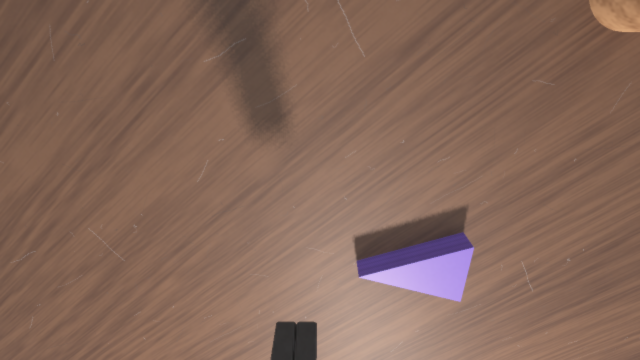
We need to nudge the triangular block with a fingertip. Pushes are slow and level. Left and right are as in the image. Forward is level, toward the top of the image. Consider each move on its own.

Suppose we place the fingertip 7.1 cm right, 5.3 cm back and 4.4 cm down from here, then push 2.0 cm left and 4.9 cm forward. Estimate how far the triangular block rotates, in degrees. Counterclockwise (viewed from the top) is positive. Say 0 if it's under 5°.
-31

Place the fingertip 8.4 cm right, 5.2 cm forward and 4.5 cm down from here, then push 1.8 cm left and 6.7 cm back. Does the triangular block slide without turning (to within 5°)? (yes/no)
no

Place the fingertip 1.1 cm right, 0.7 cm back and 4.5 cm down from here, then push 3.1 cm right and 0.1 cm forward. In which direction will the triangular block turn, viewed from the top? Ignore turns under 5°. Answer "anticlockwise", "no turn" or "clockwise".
no turn

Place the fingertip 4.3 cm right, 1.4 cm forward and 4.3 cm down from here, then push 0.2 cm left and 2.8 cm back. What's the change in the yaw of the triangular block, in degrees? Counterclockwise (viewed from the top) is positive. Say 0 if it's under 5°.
32

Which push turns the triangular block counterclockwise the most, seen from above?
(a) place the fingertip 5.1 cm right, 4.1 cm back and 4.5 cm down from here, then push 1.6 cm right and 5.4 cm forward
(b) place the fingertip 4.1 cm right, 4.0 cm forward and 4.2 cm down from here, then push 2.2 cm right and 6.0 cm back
(b)

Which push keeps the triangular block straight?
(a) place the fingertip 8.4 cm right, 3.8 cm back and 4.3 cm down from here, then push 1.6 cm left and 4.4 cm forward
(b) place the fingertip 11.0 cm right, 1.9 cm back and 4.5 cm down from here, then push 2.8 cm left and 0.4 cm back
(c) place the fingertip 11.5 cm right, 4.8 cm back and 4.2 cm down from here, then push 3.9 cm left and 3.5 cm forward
(c)

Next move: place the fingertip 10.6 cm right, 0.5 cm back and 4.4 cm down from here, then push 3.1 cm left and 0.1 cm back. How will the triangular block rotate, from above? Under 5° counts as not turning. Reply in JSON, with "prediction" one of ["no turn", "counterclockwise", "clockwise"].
{"prediction": "no turn"}

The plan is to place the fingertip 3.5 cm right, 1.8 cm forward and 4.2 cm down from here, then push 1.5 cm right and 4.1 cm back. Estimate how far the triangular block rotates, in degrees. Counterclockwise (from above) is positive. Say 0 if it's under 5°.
50

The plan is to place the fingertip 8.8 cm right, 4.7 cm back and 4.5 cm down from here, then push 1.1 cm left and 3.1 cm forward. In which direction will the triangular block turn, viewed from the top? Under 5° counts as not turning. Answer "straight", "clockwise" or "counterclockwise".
counterclockwise
